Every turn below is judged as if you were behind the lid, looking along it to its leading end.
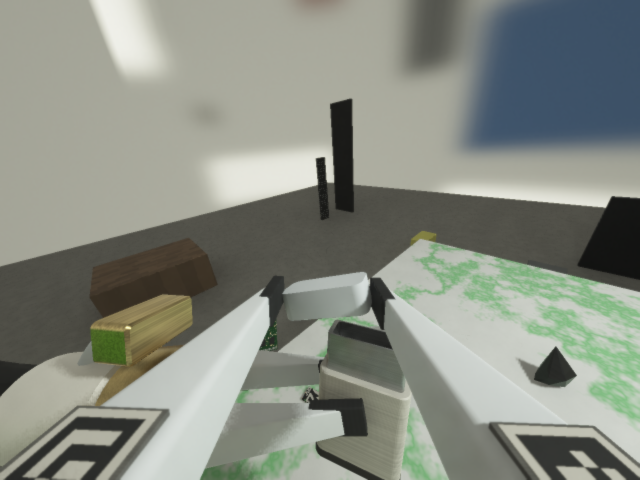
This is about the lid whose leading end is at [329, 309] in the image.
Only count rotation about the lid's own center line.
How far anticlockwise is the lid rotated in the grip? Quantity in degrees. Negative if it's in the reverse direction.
-18.6
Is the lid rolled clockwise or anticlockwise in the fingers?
Clockwise
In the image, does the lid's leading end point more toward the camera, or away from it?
Away
